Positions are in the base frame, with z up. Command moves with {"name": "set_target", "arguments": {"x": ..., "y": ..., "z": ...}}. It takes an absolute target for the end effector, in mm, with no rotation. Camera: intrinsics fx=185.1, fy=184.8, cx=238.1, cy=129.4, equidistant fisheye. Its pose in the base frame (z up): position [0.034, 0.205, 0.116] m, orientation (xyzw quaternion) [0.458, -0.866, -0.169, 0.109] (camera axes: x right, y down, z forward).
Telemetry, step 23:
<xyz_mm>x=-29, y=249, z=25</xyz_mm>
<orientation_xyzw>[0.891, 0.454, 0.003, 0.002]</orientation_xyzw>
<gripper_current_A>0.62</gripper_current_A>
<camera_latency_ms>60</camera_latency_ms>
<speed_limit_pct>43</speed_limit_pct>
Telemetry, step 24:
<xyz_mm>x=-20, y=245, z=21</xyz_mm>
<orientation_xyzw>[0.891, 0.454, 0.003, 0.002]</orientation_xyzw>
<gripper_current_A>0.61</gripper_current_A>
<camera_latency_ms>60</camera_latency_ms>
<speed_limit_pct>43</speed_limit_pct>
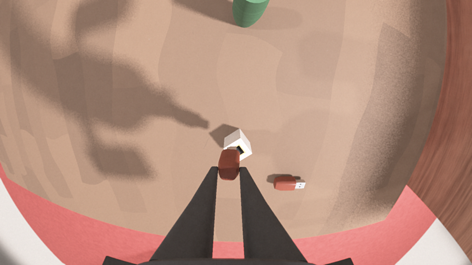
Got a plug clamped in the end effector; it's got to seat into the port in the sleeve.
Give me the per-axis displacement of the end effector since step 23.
x=9, y=-4, z=-4
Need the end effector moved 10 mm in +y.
{"name": "set_target", "arguments": {"x": -20, "y": 255, "z": 21}}
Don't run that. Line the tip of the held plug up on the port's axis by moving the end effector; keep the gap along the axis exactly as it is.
{"name": "set_target", "arguments": {"x": -29, "y": 245, "z": 21}}
